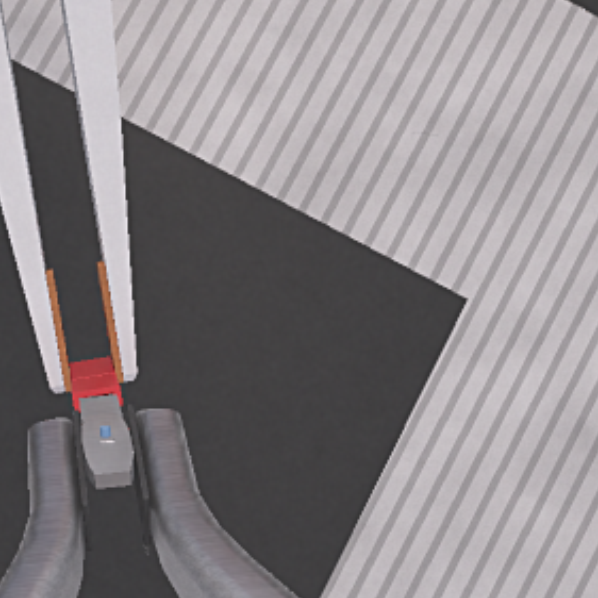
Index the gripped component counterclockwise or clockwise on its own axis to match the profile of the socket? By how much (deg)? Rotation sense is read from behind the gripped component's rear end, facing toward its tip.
4° counterclockwise

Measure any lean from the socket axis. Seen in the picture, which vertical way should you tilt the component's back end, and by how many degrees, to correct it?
Up, 3°

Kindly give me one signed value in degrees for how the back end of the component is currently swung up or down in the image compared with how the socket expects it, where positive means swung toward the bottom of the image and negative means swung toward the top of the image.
+3°

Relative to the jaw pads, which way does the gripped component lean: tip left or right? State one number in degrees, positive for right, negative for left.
0

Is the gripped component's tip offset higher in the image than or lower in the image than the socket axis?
Higher

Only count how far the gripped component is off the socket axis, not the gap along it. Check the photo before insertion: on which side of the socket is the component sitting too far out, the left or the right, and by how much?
The left, 1.1 mm

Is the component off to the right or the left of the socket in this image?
The left
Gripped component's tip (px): (98, 399)
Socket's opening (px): (97, 399)
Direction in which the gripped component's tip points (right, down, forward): [-0.08, -0.22, 0.97]

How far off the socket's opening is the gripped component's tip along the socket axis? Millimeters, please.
Hard to tell when looking along the axis: roughly 18 to 38 mm. A side view would settle it.
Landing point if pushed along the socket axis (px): (91, 367)
